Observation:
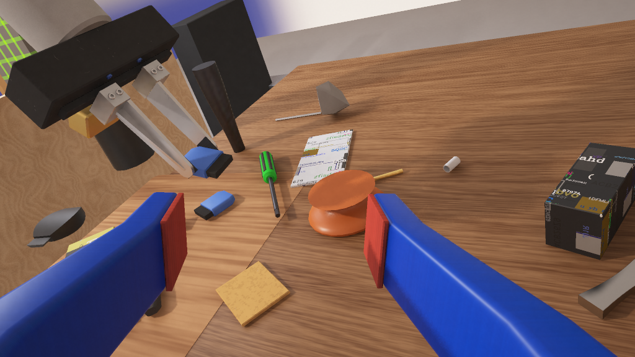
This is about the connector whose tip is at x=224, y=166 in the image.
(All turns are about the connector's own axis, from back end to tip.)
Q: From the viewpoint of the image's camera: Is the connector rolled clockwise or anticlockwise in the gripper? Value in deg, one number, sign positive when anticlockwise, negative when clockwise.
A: 5.2
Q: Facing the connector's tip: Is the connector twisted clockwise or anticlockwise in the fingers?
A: Anticlockwise
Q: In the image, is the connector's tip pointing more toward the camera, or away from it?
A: Toward
